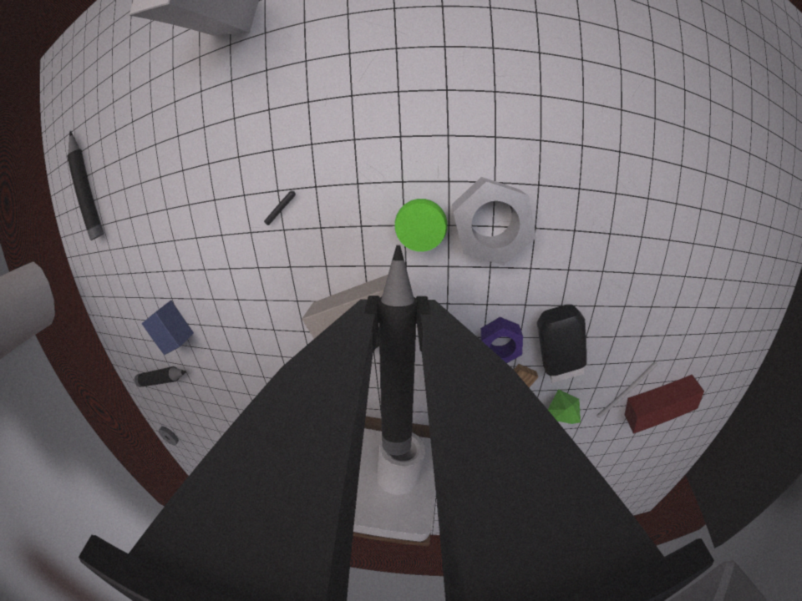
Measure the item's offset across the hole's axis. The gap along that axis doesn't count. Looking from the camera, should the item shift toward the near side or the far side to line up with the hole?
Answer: Far side

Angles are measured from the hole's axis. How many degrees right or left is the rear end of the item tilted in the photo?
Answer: 5.6° left.

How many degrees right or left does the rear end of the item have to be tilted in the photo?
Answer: 5.6° right.

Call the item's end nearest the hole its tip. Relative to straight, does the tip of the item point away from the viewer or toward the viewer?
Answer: toward

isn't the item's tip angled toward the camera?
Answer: yes

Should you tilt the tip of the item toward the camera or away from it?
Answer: away

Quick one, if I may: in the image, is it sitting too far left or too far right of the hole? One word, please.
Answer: left

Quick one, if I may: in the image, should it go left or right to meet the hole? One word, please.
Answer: right

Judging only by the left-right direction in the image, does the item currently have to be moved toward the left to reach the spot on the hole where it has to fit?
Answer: No
